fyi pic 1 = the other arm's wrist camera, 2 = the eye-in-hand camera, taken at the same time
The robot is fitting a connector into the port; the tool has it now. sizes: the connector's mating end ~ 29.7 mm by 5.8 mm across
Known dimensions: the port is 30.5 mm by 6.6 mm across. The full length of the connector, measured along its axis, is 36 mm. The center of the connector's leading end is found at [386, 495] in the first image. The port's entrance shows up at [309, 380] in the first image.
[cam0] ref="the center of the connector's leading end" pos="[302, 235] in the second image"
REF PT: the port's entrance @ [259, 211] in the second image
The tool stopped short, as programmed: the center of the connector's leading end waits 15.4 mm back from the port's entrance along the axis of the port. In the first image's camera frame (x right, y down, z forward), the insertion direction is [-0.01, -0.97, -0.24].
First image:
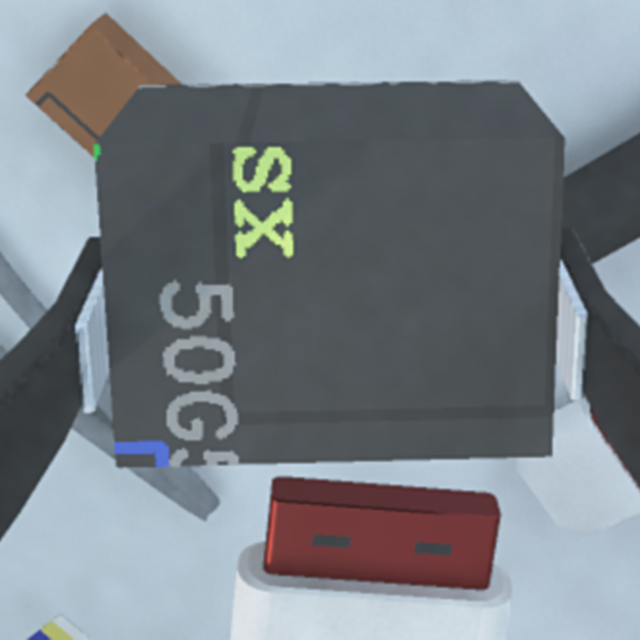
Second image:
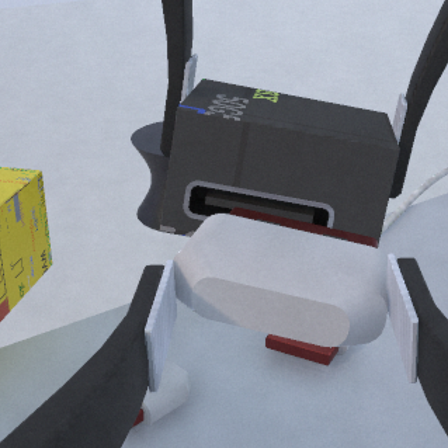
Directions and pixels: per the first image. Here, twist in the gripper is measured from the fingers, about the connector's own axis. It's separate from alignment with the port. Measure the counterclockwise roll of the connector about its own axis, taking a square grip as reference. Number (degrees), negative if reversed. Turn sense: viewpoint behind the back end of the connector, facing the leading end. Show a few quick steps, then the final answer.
Across its leading end, its midline runs from [270, 486] to [499, 504]
Square in the fingers, that would run from [274, 473] to [500, 518]
So it's rolled about 11° clockwise
Final answer: -11

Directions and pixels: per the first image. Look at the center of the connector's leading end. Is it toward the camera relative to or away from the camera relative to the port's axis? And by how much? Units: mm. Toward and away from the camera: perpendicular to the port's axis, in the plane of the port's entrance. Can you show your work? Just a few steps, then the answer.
The first image: leading end at [386, 495], port at [309, 380]
The second image: leading end at [302, 235], port at [259, 211]
Let g be the gap along the axis, d the offset away from the first image's camera, and s the offset to the right in the first image
s ≈ 9.7 mm
In the first image it looks 14.8 mm out along the axis: 0.89 g - 0.46 d + 0.02 s = 14.8
In the second image it looks 2.7 mm out along the axis: 0.34 g + 0.94 d - 0.07 s = 2.7
Solving: g = 15.4 mm, d = -2.0 mm
Final answer: toward, 2.0 mm

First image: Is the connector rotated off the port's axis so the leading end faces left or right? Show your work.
Leading end at [386, 495]
20 mm back along its center line: [368, 628]
If it were straight, that would be at [386, 628]
The difference has a component of 17.8 px left
At about 7.5 px/mm, that's 17.8 / 7.5 = 2.4 mm
Its back end leans asin(2.4 / 20) = 7° that way, so its leading end points right
Final answer: right

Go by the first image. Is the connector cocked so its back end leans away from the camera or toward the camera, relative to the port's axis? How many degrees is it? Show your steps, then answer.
Leading end at [386, 495]
20 mm back along its center line: [368, 628]
If it were straight, that would be at [386, 628]
The difference has a component of 0.4 px toward the camera
At about 5.26 px/mm, that's 0.4 / 5.26 = 0.1 mm
Its back end leans asin(0.1 / 20) = 0° that way
Final answer: 0°

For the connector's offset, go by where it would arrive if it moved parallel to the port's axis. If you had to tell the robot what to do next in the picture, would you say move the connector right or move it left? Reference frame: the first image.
I'd say move it left.

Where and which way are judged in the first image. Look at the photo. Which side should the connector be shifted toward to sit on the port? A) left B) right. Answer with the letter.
A
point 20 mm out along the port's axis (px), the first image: [311, 518]
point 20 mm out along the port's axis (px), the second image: [250, 245]
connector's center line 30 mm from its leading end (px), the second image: [276, 297]
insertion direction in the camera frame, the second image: [0.01, -0.28, 0.96]
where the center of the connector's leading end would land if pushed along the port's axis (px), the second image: [304, 209]
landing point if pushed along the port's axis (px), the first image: [385, 386]

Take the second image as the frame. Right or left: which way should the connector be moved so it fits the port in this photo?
left

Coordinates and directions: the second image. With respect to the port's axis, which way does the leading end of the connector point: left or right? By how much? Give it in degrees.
right, 7°

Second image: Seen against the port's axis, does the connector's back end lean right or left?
left
